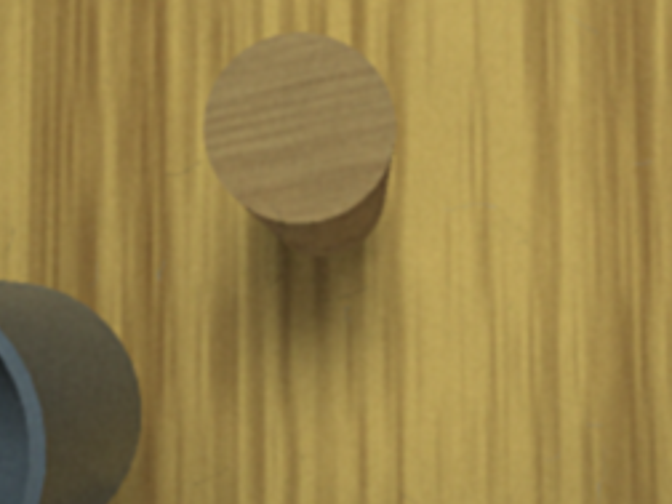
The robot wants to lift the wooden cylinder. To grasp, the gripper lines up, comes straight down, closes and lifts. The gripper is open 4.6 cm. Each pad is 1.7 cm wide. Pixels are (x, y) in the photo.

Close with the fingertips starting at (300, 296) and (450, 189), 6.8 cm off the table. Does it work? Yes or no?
No
